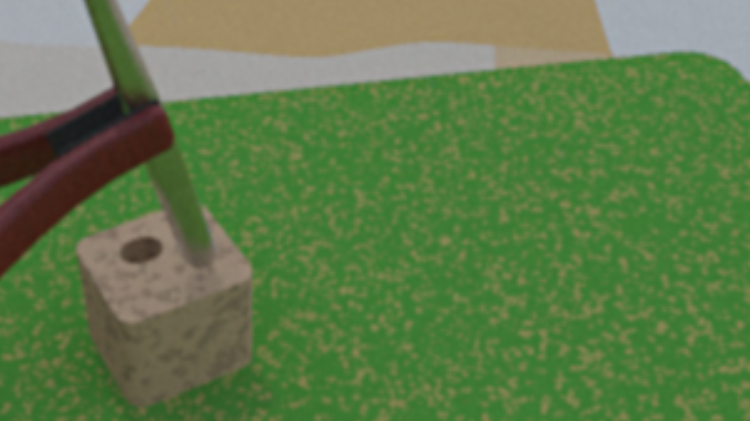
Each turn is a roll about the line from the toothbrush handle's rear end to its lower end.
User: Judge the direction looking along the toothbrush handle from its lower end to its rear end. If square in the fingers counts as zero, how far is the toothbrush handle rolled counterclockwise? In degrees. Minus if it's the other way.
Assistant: 17
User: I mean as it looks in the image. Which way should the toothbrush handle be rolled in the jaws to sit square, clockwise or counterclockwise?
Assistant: counterclockwise
